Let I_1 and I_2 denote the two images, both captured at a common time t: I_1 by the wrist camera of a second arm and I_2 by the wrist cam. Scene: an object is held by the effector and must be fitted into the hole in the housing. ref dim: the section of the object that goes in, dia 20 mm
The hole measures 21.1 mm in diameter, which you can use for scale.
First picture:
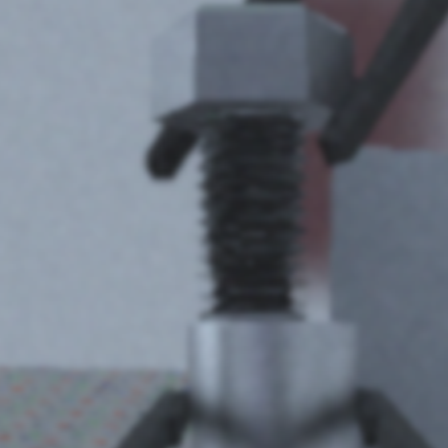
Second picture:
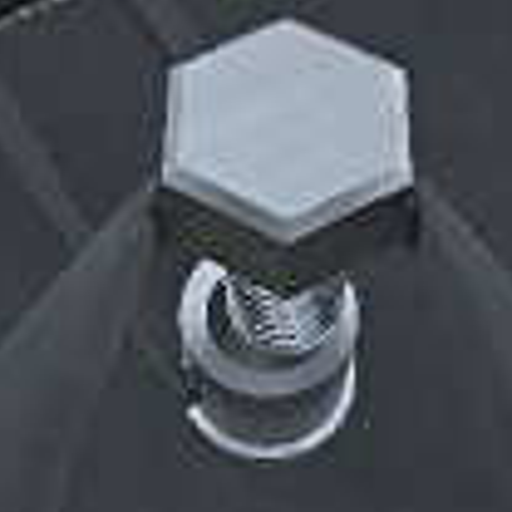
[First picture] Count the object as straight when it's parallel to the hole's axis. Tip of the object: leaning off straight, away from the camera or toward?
Away
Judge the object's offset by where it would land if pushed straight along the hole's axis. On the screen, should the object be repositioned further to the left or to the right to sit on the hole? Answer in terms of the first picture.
It should be repositioned further to the right.
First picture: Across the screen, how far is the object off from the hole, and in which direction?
3.2 mm to the left
